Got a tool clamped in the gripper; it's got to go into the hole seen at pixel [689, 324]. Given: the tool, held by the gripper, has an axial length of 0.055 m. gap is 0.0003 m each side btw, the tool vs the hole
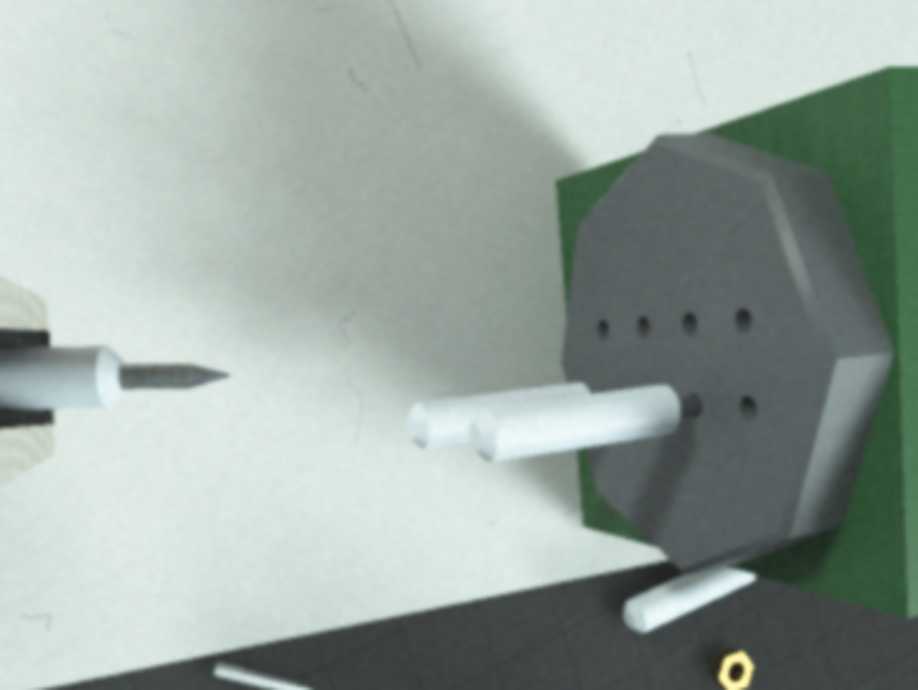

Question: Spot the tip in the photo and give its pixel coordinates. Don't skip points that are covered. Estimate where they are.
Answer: [229, 375]
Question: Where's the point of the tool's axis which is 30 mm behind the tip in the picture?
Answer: [17, 378]
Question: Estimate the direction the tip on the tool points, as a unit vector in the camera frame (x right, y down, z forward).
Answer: [1.00, -0.01, 0.01]
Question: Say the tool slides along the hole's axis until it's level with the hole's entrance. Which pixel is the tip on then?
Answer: [711, 324]
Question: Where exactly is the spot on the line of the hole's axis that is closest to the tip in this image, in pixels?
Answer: [220, 373]
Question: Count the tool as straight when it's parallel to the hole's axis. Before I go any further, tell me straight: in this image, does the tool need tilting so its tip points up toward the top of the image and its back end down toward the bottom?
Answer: Yes
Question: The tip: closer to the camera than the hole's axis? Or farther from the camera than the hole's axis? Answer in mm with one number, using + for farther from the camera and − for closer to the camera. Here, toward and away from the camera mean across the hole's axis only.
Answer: -6.1
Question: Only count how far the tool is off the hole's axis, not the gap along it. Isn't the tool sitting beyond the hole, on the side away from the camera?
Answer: No
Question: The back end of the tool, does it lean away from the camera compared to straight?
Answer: Yes
